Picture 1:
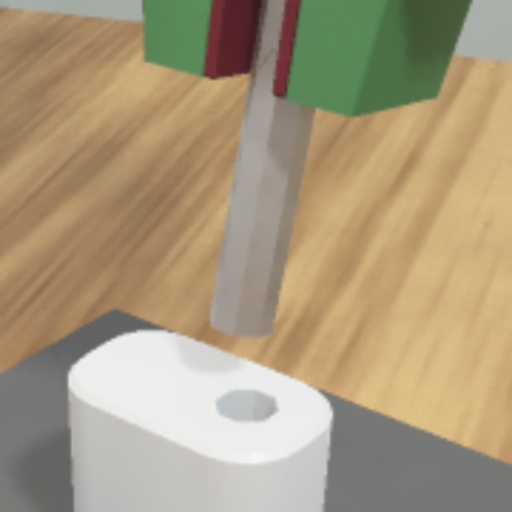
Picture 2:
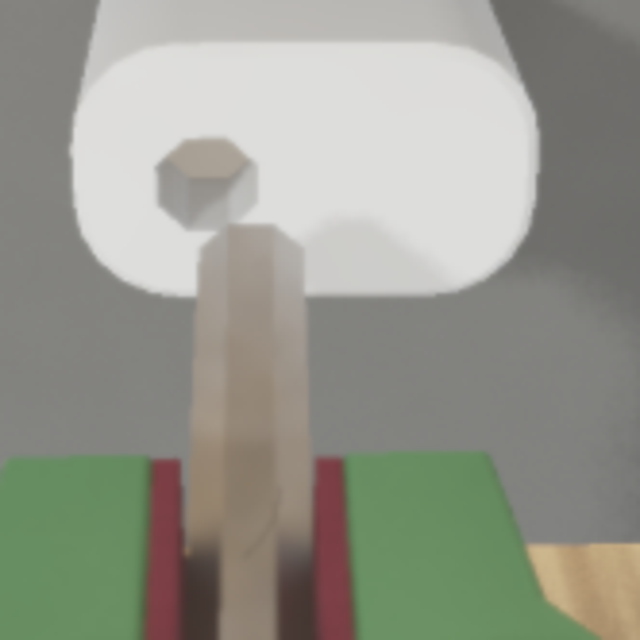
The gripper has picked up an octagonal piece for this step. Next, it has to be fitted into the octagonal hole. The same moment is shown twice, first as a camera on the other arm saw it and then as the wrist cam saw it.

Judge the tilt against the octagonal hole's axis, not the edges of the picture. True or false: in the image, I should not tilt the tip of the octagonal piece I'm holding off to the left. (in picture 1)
True

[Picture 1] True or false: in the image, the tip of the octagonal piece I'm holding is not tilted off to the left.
False

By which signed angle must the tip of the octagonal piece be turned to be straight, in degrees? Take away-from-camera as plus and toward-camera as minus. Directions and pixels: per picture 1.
+9°

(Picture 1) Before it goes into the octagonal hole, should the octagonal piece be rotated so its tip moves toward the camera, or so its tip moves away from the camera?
It should be rotated so its tip moves away from the camera.

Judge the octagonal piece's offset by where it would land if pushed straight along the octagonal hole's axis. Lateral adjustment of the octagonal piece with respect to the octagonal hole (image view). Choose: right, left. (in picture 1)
Right

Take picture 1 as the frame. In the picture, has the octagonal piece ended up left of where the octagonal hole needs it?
Yes

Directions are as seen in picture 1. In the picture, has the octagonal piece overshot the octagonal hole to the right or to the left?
It has overshot to the left.

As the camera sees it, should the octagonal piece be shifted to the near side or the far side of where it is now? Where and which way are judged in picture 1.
the near side

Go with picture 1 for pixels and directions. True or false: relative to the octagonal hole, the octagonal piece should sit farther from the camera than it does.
False
